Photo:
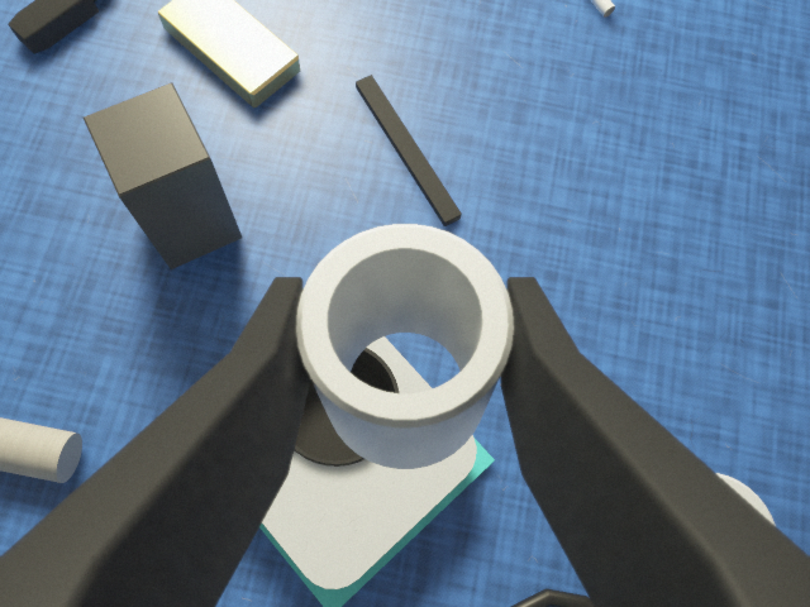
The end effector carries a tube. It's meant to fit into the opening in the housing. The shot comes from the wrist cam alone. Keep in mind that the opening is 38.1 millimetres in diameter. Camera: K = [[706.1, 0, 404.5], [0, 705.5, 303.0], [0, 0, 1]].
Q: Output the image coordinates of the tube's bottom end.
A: (405, 386)
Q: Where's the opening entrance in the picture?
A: (337, 401)
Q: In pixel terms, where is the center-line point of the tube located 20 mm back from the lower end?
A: (405, 361)
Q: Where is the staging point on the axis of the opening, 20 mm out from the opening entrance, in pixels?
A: (334, 388)
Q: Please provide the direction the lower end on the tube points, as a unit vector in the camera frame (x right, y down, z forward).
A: [0.00, 0.37, 0.93]
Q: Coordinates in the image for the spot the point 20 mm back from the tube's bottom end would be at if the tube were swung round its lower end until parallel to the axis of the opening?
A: (410, 367)
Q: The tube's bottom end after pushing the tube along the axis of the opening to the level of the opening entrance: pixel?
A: (393, 429)
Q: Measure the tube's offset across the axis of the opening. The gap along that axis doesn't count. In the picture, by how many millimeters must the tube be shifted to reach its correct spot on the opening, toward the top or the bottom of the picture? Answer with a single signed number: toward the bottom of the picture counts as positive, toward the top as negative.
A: -8.9 mm
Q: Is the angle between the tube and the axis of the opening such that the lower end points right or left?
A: right
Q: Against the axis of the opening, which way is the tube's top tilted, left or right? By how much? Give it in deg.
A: 3 deg left
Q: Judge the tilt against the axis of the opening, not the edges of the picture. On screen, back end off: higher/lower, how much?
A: Higher, 3°
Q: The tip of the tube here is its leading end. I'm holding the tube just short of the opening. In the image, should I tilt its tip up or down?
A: Up
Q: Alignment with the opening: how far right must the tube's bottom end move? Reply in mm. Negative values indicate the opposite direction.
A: -18.4
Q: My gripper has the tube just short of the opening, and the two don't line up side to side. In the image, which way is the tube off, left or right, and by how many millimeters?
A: Right, 18.4 mm
